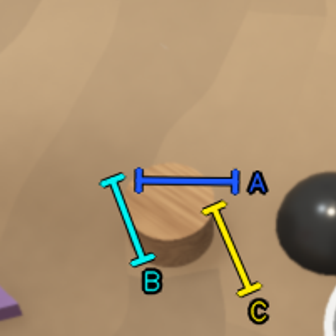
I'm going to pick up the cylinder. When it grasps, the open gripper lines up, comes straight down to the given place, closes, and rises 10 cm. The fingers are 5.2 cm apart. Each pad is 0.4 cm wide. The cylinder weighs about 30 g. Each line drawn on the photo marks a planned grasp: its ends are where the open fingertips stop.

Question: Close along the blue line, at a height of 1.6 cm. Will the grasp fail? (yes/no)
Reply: yes
